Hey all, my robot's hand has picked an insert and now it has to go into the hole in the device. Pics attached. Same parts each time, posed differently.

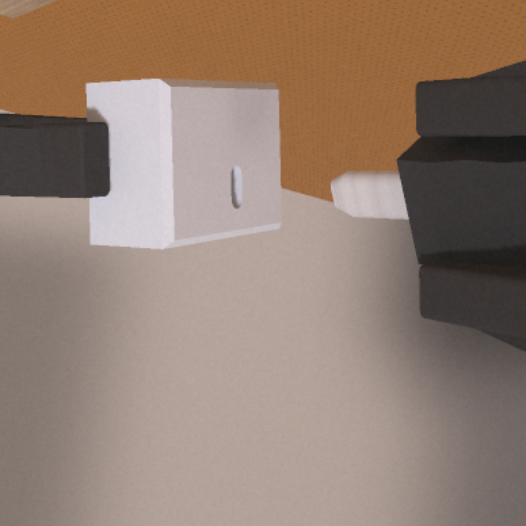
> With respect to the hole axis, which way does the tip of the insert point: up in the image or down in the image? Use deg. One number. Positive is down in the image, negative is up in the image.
0

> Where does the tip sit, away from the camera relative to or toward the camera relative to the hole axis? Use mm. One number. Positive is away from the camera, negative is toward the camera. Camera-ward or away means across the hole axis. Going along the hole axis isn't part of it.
-11.7

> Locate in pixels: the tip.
[335, 193]

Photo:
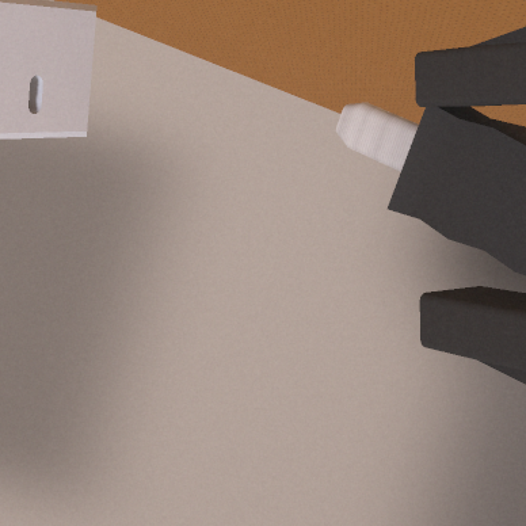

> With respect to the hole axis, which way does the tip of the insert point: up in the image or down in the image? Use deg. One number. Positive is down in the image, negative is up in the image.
-15

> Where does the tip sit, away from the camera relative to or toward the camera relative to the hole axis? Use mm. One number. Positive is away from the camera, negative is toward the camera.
-1.8

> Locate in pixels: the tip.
[342, 118]

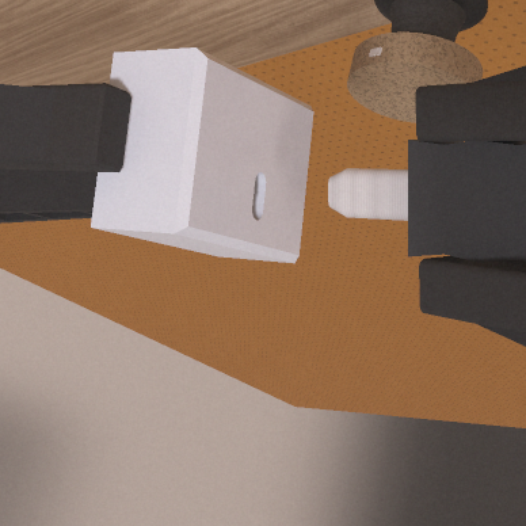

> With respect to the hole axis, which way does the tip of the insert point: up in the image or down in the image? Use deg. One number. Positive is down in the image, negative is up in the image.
0

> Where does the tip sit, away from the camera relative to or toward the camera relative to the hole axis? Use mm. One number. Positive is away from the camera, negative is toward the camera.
-0.6

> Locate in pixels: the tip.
[331, 192]

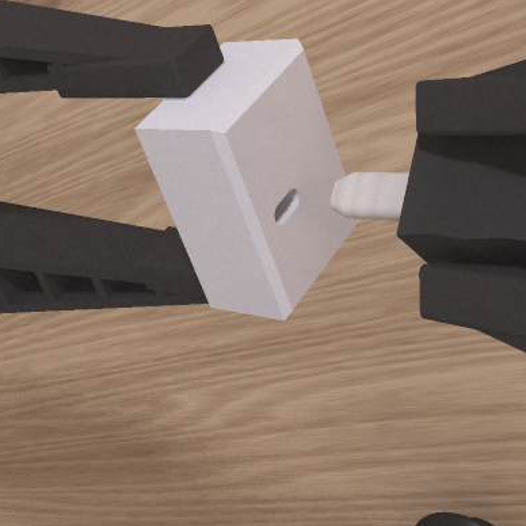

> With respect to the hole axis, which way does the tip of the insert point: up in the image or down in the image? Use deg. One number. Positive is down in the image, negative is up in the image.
2

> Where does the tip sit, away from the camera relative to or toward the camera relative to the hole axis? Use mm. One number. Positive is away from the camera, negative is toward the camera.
-4.3

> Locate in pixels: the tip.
[335, 194]

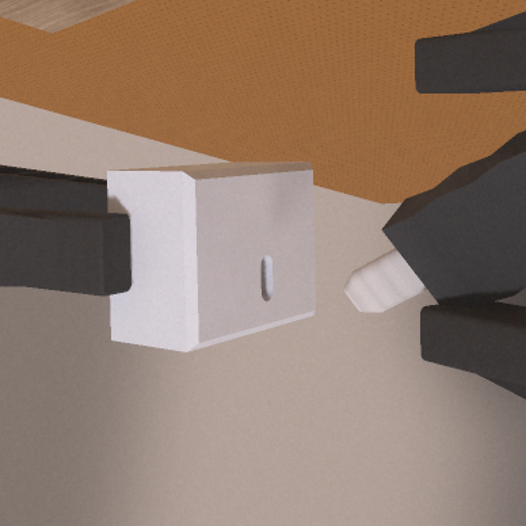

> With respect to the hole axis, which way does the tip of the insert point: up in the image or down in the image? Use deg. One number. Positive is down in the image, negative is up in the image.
28

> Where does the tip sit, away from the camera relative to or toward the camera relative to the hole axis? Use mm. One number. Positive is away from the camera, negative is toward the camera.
-4.3

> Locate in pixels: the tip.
[354, 298]

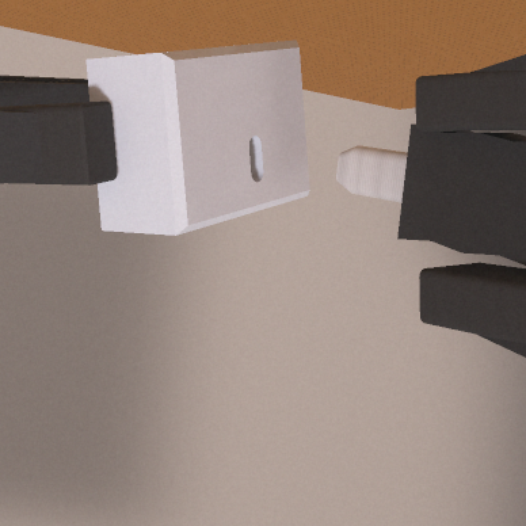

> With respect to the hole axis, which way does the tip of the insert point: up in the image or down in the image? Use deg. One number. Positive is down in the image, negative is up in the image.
-8

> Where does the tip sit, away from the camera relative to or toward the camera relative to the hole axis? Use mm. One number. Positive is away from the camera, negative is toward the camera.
-0.7

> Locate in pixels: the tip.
[341, 167]

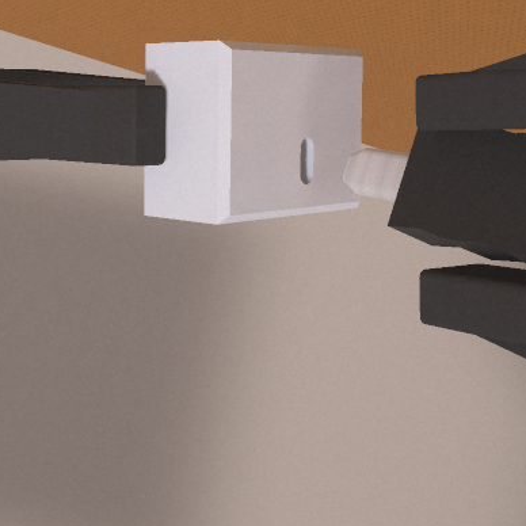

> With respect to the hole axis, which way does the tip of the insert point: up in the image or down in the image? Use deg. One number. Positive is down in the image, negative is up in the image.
-5

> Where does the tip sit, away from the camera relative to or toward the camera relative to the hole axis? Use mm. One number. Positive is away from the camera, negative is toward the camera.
-2.6

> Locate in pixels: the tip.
[350, 168]

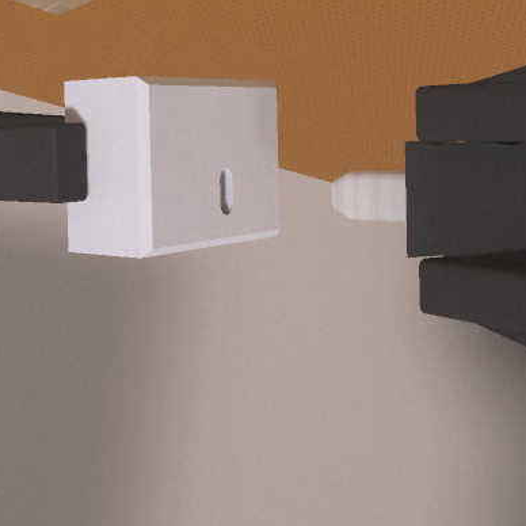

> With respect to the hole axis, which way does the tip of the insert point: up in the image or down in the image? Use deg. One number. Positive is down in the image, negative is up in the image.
0

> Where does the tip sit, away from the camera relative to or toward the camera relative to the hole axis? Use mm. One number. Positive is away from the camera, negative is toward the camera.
0.0

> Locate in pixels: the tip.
[335, 194]
